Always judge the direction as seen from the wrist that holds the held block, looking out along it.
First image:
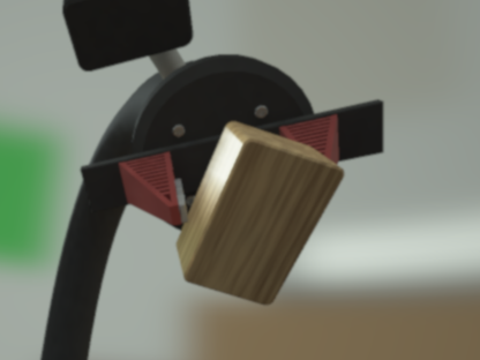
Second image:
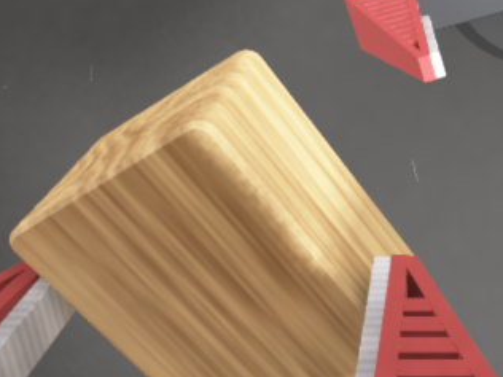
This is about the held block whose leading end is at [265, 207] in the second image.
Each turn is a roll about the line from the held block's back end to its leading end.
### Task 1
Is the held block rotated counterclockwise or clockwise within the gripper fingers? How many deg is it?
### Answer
counterclockwise, 31.5°
